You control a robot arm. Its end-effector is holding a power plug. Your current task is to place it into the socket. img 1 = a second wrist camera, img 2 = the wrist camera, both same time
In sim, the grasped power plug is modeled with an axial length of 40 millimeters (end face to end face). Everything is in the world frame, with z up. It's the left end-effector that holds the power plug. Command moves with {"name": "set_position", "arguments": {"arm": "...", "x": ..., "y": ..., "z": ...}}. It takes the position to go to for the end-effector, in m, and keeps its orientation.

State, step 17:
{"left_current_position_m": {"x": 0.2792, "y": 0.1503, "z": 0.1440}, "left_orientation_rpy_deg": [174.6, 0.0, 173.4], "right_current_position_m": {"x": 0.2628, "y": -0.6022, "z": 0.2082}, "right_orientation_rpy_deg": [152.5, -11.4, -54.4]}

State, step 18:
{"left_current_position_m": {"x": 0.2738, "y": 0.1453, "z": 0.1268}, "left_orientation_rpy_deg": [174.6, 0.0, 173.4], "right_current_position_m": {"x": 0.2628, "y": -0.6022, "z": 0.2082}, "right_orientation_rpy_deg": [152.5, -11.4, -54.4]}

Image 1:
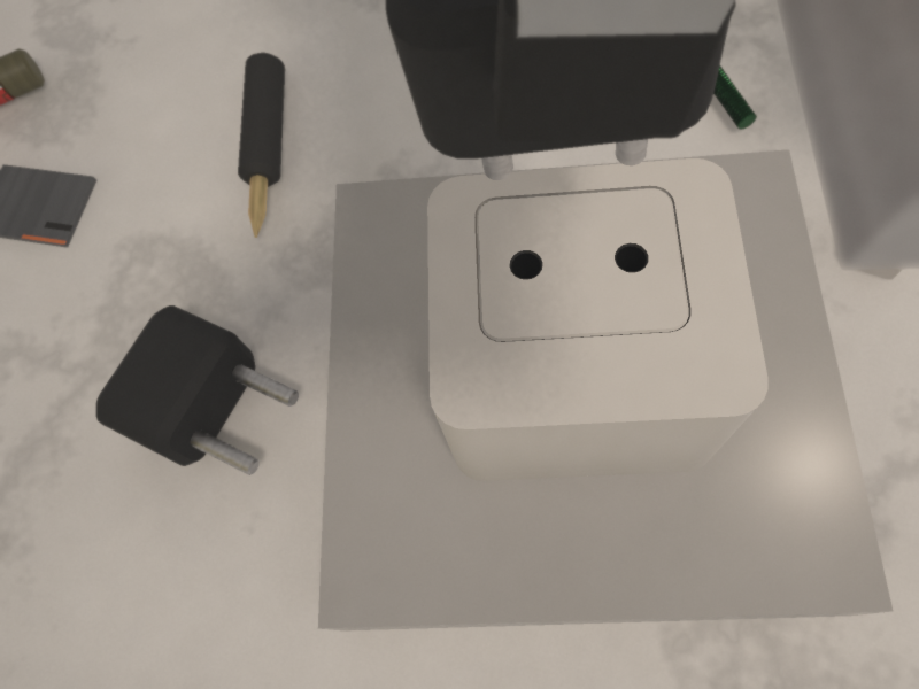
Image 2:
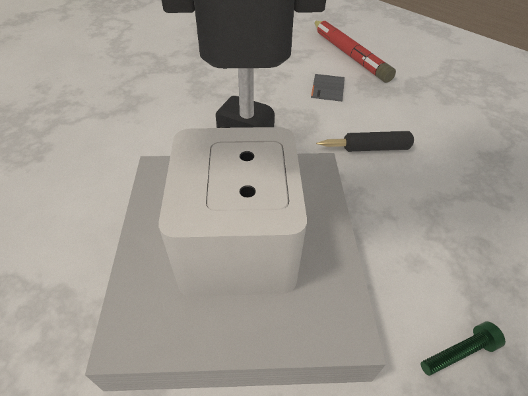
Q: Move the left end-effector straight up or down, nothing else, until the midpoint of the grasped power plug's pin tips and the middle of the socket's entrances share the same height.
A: {"name": "set_position", "arguments": {"arm": "left", "x": 0.2738, "y": 0.1453, "z": 0.0964}}
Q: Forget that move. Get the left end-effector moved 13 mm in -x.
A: {"name": "set_position", "arguments": {"arm": "left", "x": 0.2608, "y": 0.1453, "z": 0.1268}}
